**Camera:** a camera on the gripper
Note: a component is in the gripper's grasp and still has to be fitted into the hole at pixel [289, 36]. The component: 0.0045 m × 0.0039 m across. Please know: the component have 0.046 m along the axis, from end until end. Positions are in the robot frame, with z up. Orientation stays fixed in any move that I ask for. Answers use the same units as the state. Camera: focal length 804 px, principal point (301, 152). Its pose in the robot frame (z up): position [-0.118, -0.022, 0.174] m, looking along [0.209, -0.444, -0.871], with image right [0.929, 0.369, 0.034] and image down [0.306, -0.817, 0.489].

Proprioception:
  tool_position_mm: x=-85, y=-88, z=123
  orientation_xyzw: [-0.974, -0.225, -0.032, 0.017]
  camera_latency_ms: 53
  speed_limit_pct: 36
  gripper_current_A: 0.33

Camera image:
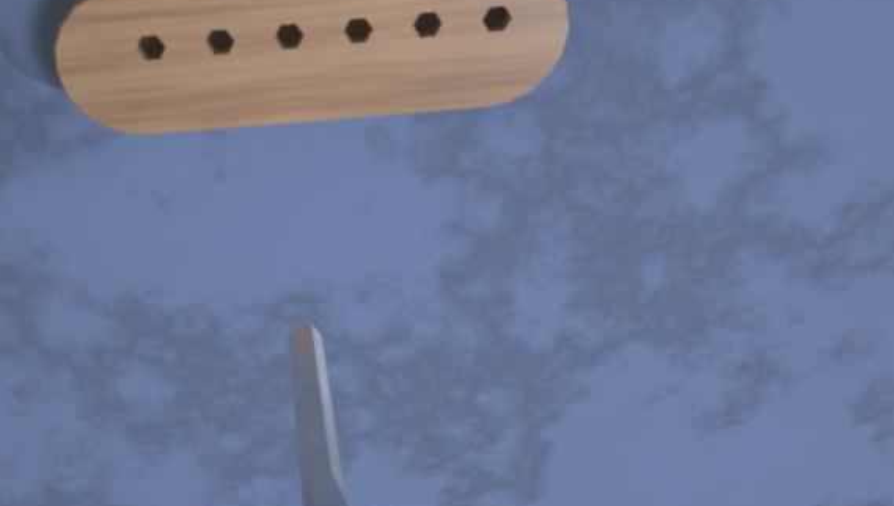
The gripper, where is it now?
x=-85, y=-88, z=123
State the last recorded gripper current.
0.33 A
